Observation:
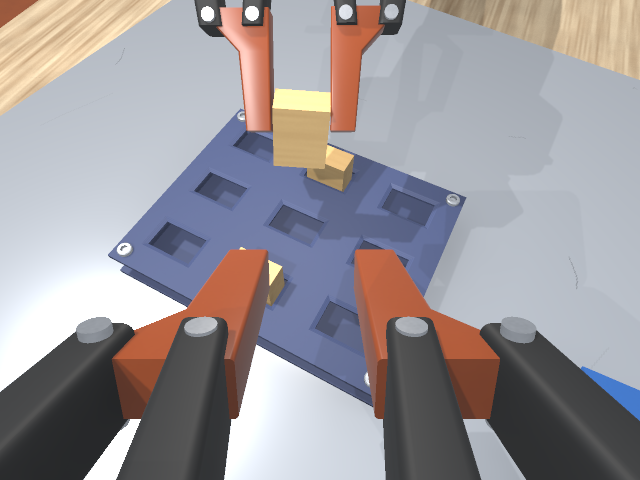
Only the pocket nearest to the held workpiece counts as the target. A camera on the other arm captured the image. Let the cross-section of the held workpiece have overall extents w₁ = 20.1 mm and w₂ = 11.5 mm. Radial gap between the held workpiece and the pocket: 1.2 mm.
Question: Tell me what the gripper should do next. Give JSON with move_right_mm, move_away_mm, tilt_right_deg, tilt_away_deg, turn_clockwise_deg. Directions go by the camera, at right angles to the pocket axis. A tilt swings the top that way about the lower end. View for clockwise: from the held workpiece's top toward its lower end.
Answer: {"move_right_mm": -2.8, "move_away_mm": -5.5, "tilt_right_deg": -3, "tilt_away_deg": -5, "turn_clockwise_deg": 26}

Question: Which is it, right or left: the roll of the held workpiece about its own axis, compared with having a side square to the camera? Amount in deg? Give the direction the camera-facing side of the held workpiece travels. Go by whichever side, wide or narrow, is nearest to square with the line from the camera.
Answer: left, 1 degree

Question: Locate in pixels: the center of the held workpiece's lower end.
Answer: (299, 157)

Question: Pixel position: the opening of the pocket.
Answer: (296, 222)

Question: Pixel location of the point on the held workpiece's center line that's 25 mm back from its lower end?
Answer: (302, 104)

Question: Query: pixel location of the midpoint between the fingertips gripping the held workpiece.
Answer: (301, 131)

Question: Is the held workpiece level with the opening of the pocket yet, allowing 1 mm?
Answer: no

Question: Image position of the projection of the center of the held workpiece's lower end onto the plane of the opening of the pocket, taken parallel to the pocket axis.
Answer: (301, 212)

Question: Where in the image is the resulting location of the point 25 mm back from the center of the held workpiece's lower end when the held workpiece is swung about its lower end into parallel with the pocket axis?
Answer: (298, 108)
